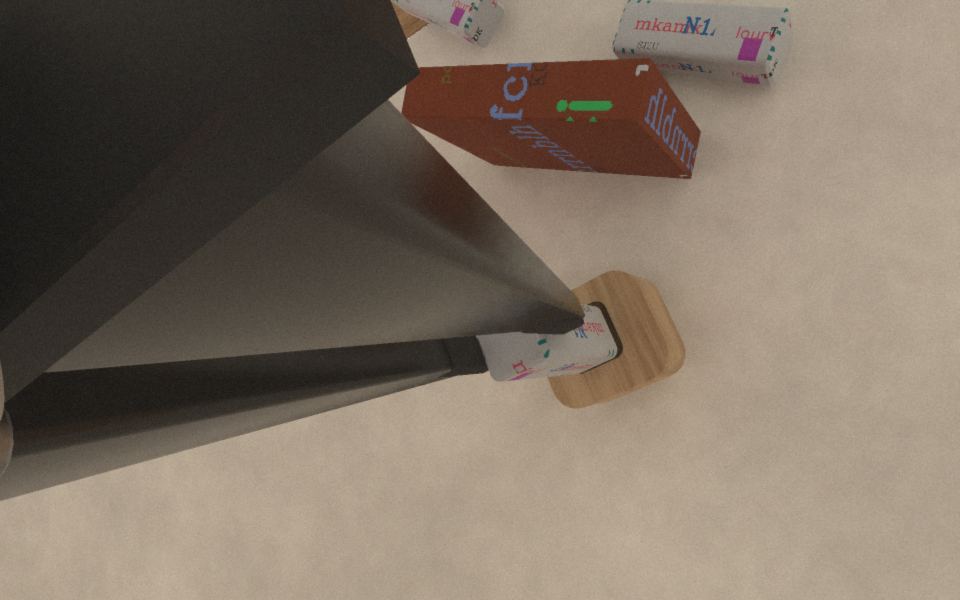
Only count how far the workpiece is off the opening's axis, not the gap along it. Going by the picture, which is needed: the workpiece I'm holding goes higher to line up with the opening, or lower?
higher
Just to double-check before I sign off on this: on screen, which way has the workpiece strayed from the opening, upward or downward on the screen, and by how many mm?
Downward, 0.8 mm
